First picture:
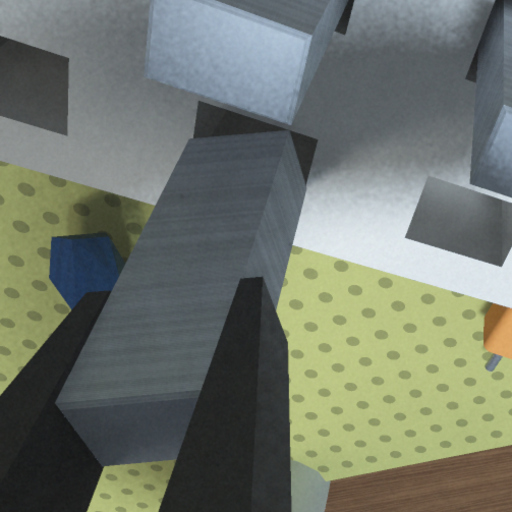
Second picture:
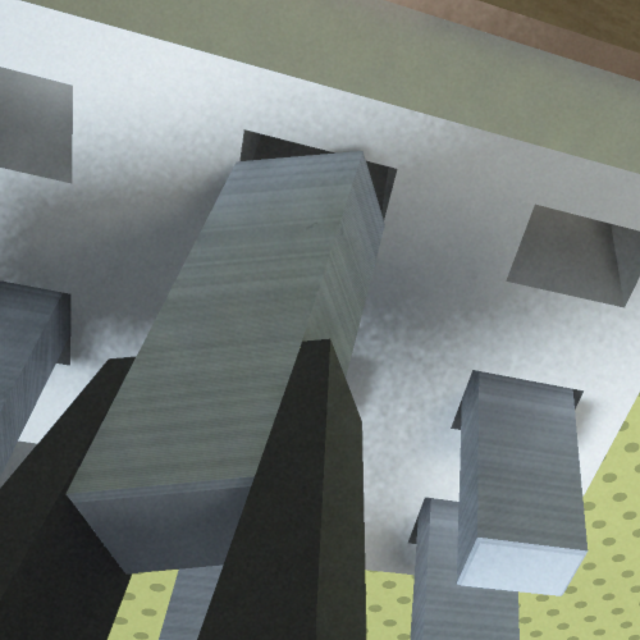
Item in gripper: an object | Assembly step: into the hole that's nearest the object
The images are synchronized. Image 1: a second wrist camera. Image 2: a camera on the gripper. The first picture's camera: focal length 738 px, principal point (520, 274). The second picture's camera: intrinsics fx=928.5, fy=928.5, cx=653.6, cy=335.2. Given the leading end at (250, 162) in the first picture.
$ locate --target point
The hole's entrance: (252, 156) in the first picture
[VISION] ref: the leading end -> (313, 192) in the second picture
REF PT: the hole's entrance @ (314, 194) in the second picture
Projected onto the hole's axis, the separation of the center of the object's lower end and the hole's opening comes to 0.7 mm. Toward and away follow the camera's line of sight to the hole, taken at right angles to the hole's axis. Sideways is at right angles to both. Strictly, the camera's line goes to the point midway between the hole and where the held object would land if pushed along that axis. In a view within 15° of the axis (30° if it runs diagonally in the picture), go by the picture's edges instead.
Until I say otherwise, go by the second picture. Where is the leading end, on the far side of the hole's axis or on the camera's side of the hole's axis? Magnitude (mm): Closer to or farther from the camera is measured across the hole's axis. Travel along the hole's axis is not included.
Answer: 0.9 mm to the camera's side
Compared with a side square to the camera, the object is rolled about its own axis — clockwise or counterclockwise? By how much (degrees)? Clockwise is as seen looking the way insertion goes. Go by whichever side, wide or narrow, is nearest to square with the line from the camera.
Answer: 32 deg counterclockwise
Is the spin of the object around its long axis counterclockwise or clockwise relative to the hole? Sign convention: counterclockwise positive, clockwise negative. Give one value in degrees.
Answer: 25
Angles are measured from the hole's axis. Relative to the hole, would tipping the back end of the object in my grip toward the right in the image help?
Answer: Yes
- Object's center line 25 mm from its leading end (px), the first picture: (217, 251)
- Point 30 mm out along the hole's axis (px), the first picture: (198, 262)
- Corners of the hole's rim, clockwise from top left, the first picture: (198, 100), (318, 139), (300, 206), (188, 172)
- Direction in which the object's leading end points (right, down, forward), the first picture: [-0.07, -0.66, 0.75]
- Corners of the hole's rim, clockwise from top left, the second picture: (244, 129), (397, 168), (375, 252), (231, 219)
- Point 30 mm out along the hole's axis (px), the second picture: (279, 336)
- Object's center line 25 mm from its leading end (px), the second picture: (272, 304)
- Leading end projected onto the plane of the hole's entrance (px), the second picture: (314, 189)
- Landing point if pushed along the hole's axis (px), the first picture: (251, 160)
